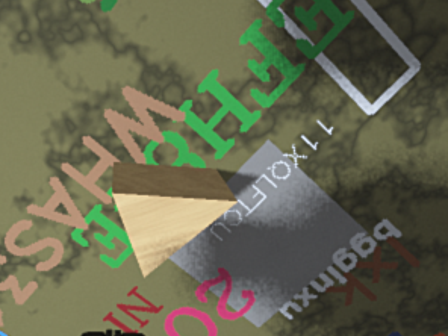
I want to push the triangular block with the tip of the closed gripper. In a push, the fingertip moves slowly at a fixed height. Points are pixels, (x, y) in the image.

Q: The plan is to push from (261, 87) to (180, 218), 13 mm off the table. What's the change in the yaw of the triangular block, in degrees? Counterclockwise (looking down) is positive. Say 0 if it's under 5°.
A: -36
